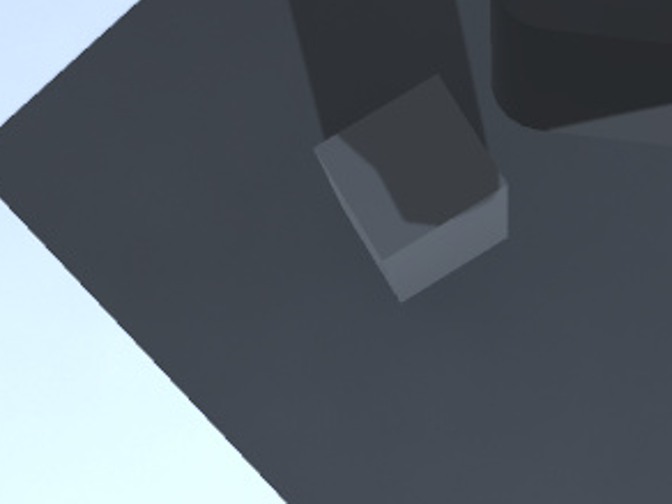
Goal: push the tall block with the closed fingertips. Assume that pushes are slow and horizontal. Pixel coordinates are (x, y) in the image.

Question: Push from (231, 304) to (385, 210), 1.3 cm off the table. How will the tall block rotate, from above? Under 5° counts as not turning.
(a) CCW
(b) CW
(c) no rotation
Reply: b
